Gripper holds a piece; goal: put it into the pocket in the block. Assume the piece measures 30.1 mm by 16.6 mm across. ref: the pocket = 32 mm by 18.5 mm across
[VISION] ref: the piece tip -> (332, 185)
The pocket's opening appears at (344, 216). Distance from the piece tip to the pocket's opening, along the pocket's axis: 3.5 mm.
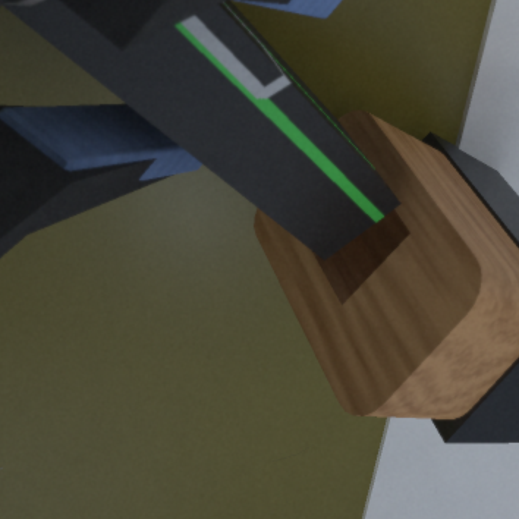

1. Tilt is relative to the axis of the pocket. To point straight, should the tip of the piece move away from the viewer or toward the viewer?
toward
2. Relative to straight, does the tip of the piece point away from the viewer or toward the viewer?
away
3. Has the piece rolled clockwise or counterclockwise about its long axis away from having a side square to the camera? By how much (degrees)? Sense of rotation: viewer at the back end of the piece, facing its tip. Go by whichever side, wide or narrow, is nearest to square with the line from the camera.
clockwise, 7 degrees
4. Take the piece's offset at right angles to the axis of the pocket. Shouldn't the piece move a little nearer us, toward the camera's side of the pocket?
Yes
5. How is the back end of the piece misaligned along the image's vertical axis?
Tilted up
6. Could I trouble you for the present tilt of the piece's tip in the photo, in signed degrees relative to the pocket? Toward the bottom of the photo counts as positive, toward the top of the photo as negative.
+16°
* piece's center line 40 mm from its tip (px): (195, 53)
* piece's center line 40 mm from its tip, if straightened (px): (128, 104)
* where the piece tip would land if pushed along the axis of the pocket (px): (345, 191)
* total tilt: 17 degrees
